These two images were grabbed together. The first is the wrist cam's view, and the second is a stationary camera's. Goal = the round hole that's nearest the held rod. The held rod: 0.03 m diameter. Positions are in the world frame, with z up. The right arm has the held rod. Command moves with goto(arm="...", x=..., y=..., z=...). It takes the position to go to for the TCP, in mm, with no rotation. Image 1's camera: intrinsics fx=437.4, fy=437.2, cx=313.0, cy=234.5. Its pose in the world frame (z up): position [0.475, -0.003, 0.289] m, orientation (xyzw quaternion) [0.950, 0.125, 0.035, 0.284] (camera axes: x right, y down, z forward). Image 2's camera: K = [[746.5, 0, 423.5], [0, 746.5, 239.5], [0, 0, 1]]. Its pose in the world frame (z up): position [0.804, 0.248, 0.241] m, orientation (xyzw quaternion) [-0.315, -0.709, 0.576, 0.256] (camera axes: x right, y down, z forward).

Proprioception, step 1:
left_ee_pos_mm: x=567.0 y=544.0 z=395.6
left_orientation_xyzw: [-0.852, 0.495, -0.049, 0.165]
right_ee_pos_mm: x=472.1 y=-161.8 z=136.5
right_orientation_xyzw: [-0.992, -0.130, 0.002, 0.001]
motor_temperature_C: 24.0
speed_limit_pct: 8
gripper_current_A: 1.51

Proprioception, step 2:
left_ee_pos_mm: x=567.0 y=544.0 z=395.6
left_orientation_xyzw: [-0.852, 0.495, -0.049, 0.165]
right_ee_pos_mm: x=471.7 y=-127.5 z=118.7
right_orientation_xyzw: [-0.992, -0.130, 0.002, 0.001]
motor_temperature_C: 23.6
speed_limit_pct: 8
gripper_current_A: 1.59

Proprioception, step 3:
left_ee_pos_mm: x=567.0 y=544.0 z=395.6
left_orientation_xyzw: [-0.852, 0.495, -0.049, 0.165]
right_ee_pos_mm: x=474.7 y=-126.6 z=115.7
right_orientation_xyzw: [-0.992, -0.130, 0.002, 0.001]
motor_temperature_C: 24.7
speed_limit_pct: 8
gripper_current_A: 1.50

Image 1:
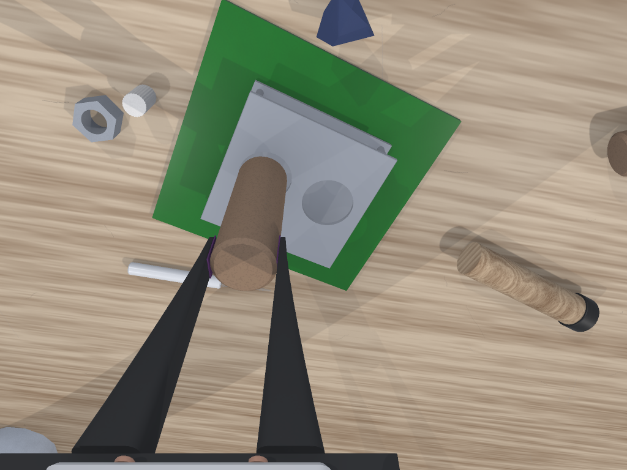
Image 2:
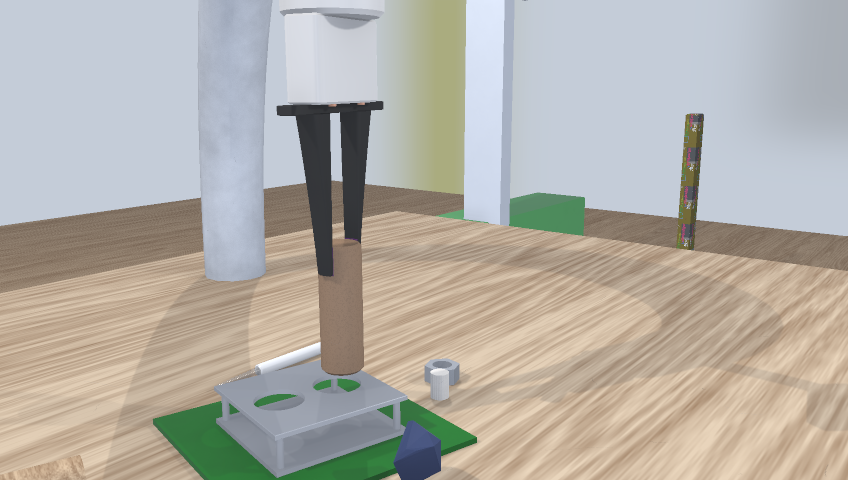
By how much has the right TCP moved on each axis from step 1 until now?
x=2.6 y=35.2 z=-20.8
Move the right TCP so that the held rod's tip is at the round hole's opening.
goto(arm="right", x=476.0, y=-131.8, z=103.3)
